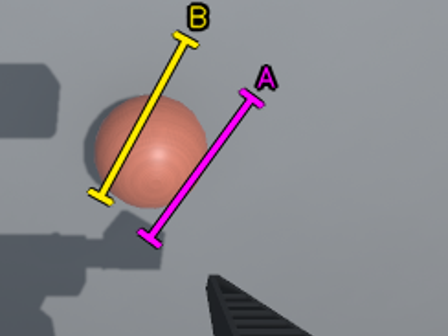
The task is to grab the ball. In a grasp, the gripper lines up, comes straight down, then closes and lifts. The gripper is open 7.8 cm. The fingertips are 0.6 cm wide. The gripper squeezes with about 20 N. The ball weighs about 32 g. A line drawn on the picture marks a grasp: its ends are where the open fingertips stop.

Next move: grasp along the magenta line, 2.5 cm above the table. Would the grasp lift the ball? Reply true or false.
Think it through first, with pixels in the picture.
Open fingertips: (149, 238) and (251, 98)
Way in: clear.
The fingers overlap it by 1.1 cm from their tips.
They meet a corner or a slope.
That's too steep for friction to hold.
Answer: false
